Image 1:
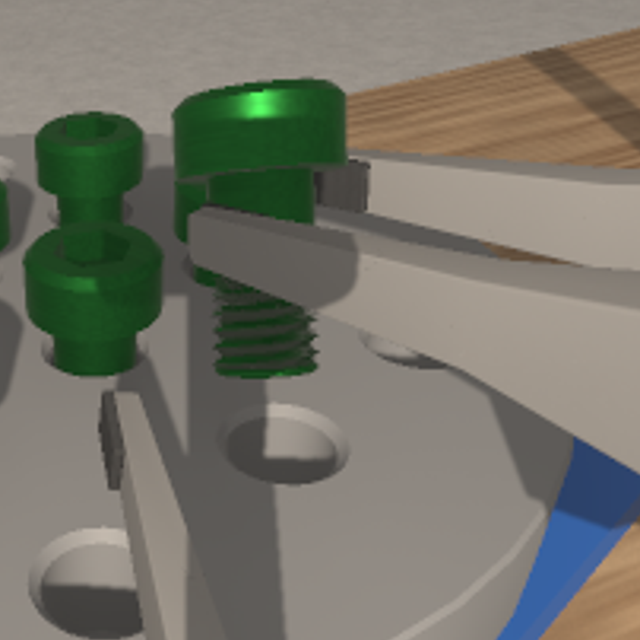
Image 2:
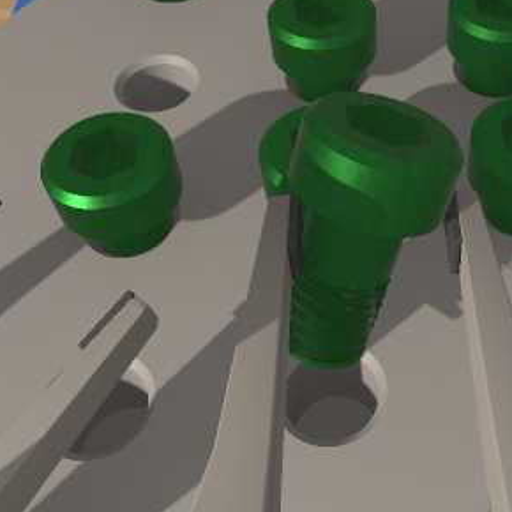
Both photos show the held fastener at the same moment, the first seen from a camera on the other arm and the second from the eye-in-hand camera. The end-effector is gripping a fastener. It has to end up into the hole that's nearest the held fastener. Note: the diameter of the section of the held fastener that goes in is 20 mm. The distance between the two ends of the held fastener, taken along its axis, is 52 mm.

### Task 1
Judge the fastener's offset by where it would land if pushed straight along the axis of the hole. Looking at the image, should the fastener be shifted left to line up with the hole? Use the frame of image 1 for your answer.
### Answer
No
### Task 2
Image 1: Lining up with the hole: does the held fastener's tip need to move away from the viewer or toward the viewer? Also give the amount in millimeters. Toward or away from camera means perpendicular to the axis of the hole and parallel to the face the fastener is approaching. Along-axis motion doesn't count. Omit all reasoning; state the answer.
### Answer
1.3 mm toward
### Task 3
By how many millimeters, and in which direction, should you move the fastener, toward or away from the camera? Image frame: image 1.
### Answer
1.3 mm toward the camera
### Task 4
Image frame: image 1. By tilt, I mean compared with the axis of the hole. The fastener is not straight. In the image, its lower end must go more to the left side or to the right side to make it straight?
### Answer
left
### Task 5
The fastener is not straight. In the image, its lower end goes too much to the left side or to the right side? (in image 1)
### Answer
right
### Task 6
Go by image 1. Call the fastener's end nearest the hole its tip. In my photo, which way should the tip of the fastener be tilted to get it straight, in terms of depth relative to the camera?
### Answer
Away from the camera
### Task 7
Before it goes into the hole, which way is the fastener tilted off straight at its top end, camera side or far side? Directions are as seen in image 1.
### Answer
Far side
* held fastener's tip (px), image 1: x=265, y=371
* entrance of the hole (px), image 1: x=281, y=441
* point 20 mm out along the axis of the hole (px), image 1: x=292, y=358
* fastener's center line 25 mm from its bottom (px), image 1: x=261, y=239
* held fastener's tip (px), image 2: x=320, y=339
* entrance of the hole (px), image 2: x=330, y=391
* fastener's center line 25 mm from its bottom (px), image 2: x=350, y=243
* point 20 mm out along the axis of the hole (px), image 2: x=324, y=348
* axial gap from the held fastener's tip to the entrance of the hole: 15.5 mm
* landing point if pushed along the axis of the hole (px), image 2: x=324, y=372
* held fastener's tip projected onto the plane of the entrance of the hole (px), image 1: x=258, y=434
